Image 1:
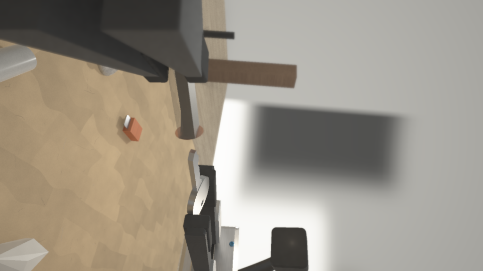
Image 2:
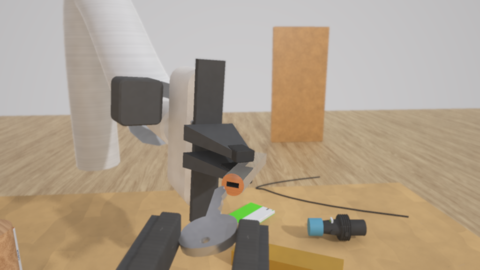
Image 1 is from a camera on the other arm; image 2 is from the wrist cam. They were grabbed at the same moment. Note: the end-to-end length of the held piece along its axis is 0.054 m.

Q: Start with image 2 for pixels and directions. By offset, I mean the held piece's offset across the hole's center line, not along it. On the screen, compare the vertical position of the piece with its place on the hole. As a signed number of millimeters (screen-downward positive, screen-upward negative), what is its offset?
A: -1 mm
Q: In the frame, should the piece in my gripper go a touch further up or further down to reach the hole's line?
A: down
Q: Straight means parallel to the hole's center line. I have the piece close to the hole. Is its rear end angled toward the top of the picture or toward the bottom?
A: Bottom
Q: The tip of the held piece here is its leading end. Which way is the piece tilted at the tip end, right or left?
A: Left
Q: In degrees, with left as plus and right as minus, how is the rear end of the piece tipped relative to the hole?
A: -12°
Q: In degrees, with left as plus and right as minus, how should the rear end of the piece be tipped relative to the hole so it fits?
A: +12°
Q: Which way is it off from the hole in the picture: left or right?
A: Left
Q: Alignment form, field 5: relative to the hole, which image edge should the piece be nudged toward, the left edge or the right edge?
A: Right edge
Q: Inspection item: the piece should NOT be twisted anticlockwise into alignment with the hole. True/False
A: True
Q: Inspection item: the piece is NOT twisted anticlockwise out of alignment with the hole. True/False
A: False
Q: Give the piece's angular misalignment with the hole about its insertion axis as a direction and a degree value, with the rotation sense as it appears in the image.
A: anticlockwise 15 deg
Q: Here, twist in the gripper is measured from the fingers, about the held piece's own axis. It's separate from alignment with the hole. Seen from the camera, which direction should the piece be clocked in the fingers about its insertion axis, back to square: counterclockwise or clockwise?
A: clockwise
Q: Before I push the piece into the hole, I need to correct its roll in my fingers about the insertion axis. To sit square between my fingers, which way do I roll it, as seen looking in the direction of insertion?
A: Clockwise
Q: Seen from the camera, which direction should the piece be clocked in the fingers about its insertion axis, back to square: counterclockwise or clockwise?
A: clockwise
